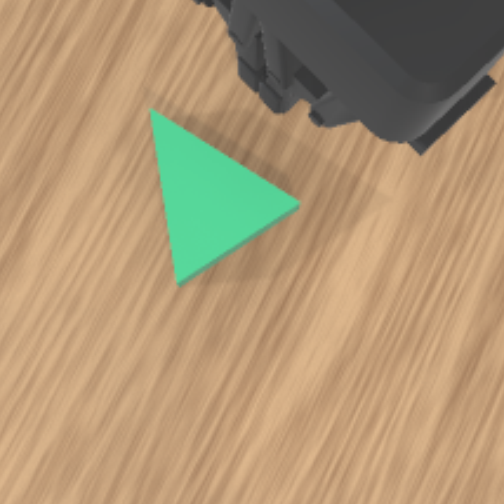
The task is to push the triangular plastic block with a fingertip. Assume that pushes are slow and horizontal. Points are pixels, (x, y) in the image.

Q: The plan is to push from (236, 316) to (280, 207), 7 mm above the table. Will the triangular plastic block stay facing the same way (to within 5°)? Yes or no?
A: No

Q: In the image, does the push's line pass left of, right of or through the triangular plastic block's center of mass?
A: Right of it

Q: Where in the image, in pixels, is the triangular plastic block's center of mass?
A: (209, 201)

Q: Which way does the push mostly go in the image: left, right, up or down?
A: up
